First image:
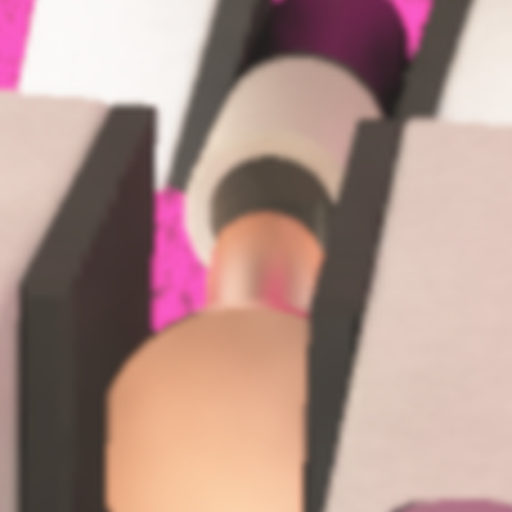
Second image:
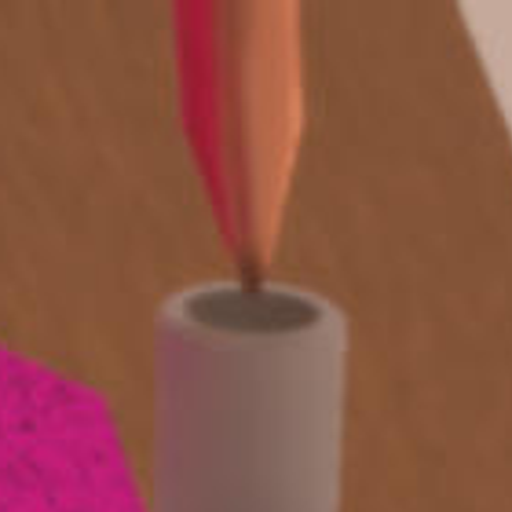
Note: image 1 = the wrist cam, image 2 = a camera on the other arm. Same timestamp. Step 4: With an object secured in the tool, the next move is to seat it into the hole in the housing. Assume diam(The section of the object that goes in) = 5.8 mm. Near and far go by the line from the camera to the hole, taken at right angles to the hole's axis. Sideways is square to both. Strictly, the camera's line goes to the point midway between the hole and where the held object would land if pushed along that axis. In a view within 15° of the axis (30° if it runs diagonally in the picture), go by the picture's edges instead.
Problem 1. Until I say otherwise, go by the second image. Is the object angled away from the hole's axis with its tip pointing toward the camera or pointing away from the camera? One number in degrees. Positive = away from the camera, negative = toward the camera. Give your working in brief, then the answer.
If it were straight, the object would be seen about 72° from end-on
It's seen about 67° from end-on
Its back end leans 72 - 67 = 5° toward the camera, so its tip points away from the camera
Final answer: 5
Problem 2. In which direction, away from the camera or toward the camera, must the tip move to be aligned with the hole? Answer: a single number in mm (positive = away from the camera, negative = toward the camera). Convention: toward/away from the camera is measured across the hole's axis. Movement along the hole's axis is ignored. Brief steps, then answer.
The second image: tip at [252, 292], hole at [252, 310]
The first image: tip at [269, 226], hole at [272, 217]
Let g be the gap along the axis, d the offset away from the second image's camera, and s the offset to the right in the second image
s ≈ 0.0 mm
In the second image it looks 0.9 mm out along the axis: 0.95 g + 0.32 d = 0.9
In the first image it looks 0.5 mm out along the axis: 0.33 g + 0.93 d + 0.15 s = 0.5
Solving: g = 0.9 mm, d = 0.2 mm
Final answer: -0.2
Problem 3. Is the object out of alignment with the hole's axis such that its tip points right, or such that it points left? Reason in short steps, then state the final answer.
Tip at [252, 292]
10 mm back along its center line: [240, 95]
If it were straight, that would be at [258, 89]
The difference has a component of 17.6 px left
At about 21.06 px/mm, that's 17.6 / 21.06 = 0.8 mm
Its back end leans asin(0.8 / 10) = 5° that way, so its tip points right
Final answer: right
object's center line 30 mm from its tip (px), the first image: [255, 395]
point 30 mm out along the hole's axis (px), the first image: [191, 428]
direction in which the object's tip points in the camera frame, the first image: [-0.06, -0.33, 0.94]
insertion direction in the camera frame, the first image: [0.05, -0.40, 0.92]
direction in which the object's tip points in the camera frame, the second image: [0.00, 0.80, 0.60]
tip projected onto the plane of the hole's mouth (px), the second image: [252, 308]
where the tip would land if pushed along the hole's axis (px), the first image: [271, 221]
